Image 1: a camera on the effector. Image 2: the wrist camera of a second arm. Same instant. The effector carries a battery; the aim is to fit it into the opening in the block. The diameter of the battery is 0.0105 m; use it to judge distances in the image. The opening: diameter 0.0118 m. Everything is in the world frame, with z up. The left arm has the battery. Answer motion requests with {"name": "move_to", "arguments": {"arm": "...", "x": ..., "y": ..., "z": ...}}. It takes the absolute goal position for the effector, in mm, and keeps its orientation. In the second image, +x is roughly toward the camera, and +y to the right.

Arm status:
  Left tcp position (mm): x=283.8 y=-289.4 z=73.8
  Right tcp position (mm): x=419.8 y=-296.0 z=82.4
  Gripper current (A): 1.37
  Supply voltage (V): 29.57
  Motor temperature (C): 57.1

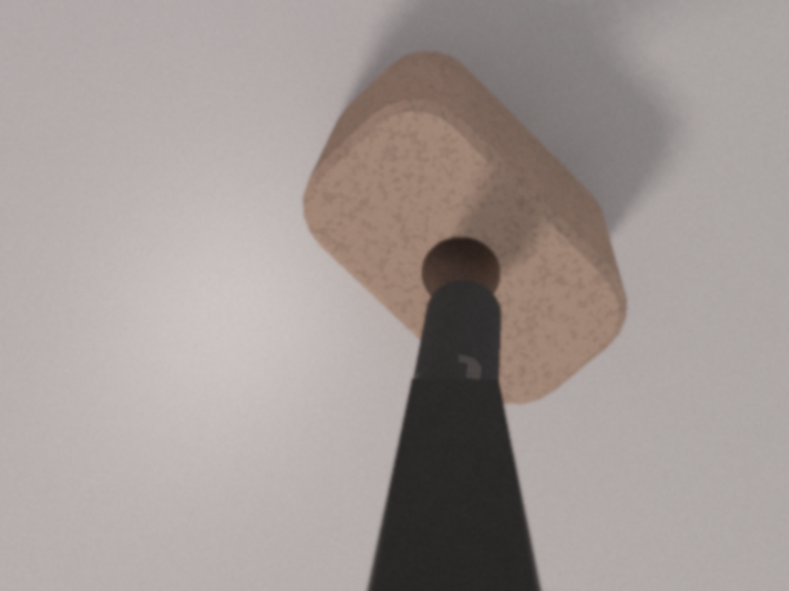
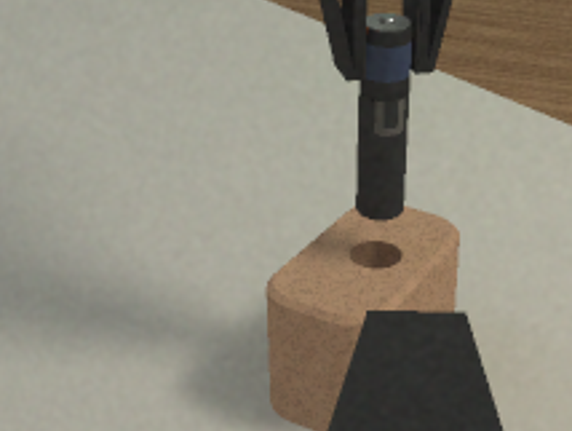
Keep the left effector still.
{"name": "move_to", "arguments": {"arm": "left", "x": 283.8, "y": -289.4, "z": 73.8}}
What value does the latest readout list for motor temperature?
57.1 C
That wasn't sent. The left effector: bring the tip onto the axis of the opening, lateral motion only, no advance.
{"name": "move_to", "arguments": {"arm": "left", "x": 284.7, "y": -290.1, "z": 73.8}}
